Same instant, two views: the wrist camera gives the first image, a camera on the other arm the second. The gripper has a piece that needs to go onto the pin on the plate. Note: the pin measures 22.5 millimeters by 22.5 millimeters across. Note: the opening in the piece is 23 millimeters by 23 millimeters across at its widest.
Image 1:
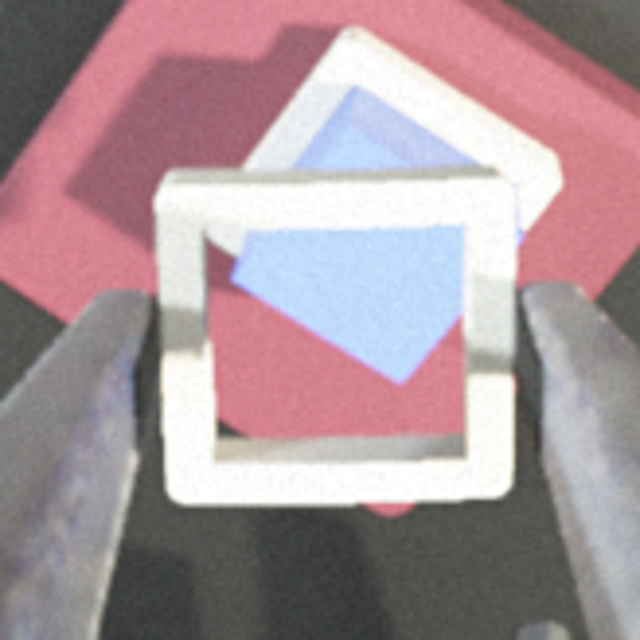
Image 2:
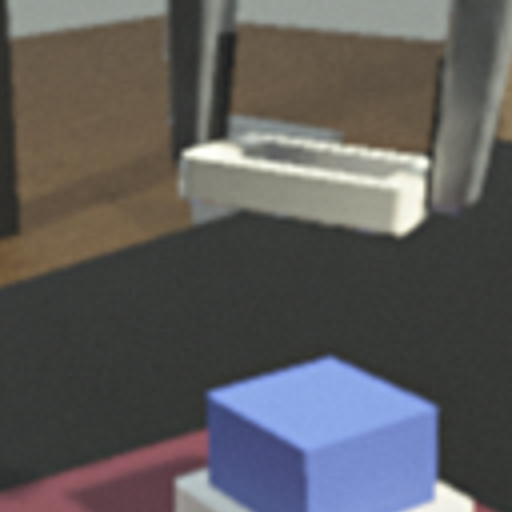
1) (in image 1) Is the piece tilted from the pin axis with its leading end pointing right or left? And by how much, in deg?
left, 4°

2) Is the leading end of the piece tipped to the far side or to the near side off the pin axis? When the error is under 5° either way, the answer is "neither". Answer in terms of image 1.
far side

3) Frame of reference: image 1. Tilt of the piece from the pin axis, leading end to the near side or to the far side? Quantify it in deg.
far side, 7°

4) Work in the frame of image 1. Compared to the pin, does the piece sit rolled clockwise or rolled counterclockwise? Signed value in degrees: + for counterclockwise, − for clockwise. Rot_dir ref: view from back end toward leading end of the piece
35

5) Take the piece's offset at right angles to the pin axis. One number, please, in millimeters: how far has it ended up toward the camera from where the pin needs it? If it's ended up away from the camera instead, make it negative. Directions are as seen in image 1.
+6 mm

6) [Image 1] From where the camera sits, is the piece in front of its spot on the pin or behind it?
in front
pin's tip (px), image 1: (376, 259)
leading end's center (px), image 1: (337, 325)
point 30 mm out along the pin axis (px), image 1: (360, 401)
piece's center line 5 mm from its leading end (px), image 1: (337, 345)
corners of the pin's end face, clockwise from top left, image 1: (349, 125), (523, 236), (401, 383), (231, 278)
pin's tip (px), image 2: (319, 400)
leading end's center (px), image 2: (316, 201)
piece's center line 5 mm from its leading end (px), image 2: (320, 166)
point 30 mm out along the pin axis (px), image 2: (319, 191)
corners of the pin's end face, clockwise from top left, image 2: (206, 394), (330, 358), (437, 407), (306, 451)
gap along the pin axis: 27 mm
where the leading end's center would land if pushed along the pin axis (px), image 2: (316, 382)
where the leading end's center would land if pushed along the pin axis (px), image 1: (354, 207)

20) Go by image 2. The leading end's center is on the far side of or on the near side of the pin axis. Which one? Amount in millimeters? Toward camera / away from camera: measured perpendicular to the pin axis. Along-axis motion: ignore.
far side, 7 mm
